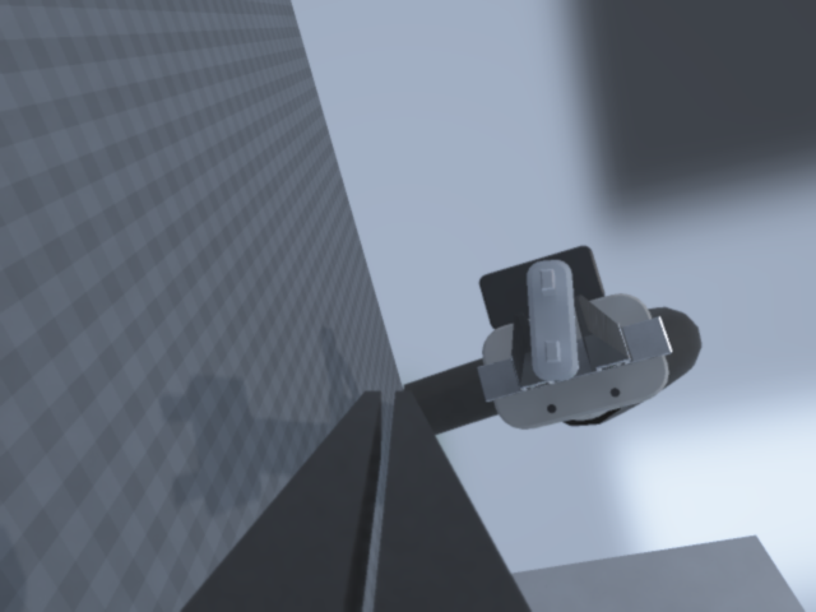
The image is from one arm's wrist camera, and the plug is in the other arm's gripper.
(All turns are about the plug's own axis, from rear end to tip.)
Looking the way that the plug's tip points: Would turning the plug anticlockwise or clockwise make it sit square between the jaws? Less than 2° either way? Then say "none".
clockwise
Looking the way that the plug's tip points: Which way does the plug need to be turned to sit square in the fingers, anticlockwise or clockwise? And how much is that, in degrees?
13° clockwise
